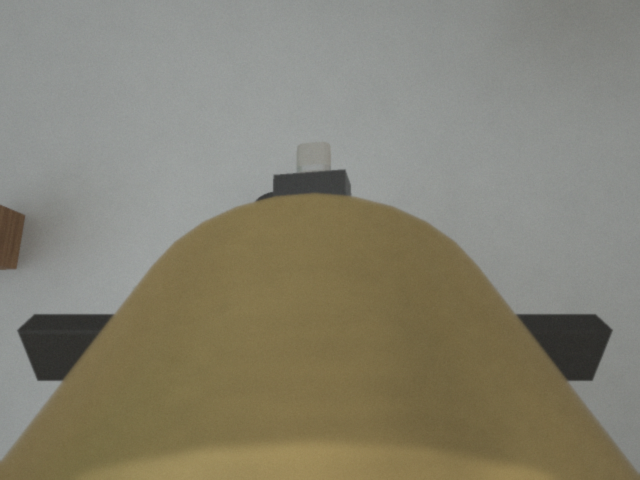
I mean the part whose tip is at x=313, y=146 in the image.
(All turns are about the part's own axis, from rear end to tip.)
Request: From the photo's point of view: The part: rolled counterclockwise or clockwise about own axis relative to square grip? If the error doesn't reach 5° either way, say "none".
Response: Counterclockwise
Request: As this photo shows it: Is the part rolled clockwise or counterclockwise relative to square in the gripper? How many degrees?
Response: Counterclockwise, 12°
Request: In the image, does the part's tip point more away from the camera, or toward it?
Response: Away
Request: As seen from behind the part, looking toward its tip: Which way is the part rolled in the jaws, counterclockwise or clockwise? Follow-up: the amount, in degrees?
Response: Counterclockwise, 12°
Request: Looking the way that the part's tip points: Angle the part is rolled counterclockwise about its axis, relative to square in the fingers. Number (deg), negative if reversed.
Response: 12
